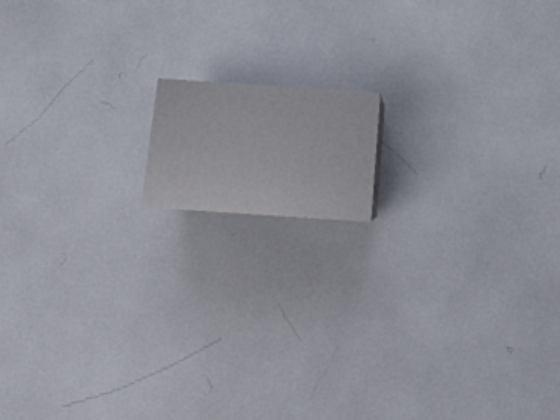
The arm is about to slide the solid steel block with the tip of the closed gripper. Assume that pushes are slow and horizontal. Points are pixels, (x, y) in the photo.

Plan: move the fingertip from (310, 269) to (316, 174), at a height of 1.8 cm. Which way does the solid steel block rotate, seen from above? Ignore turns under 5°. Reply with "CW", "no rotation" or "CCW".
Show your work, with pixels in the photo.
In the photo, it goes mostly up.
The center of mass is at (274, 151).
The push's line passes right of the center of mass.
Pushing up, right of the center of mass, turns it counterclockwise.
Answer: CCW
